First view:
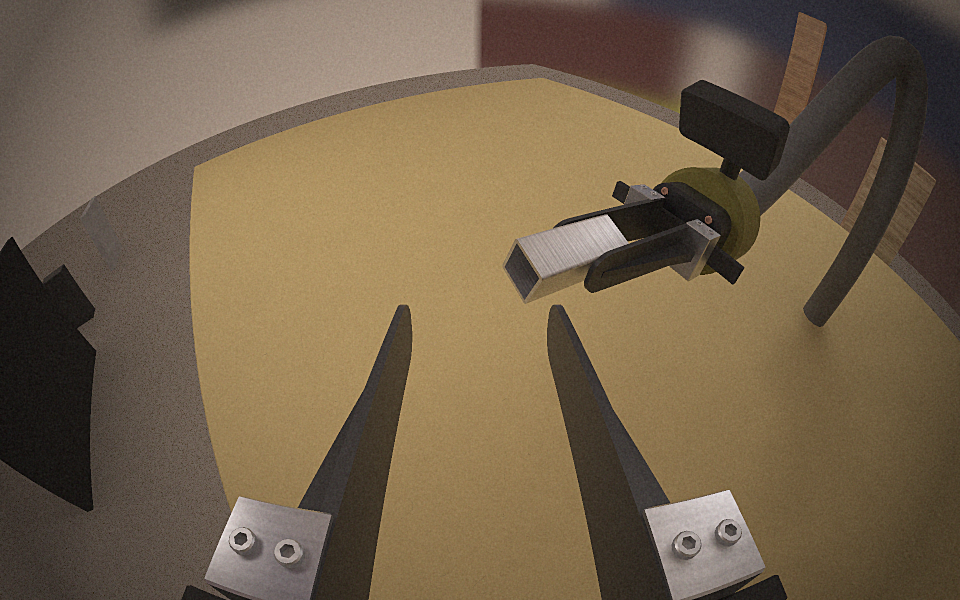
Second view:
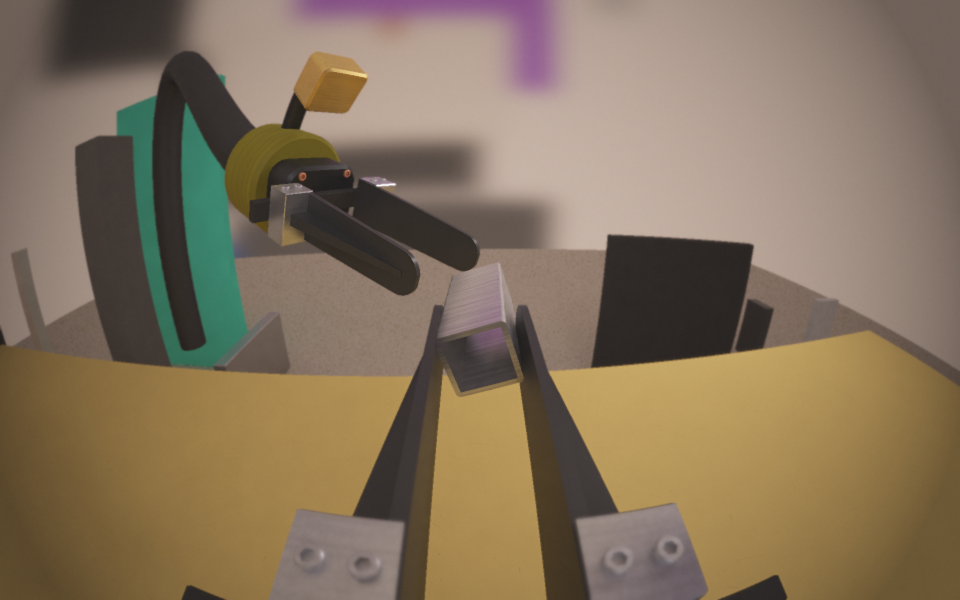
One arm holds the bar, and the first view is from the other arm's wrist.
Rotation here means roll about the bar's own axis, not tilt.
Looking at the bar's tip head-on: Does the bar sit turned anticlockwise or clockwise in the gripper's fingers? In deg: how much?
clockwise, 19 deg

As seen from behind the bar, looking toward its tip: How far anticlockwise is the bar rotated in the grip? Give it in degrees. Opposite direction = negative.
19

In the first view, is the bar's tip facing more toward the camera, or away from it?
toward

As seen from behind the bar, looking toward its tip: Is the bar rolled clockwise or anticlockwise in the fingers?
anticlockwise
